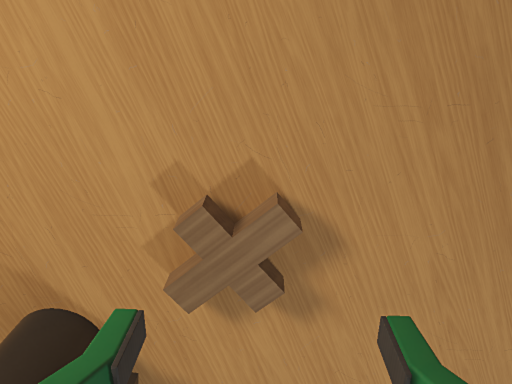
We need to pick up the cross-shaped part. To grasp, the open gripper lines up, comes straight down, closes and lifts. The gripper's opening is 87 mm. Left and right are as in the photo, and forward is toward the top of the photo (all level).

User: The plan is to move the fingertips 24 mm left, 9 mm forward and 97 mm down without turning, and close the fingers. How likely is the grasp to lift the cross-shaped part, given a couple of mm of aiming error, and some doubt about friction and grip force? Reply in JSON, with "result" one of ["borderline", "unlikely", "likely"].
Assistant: {"result": "unlikely"}
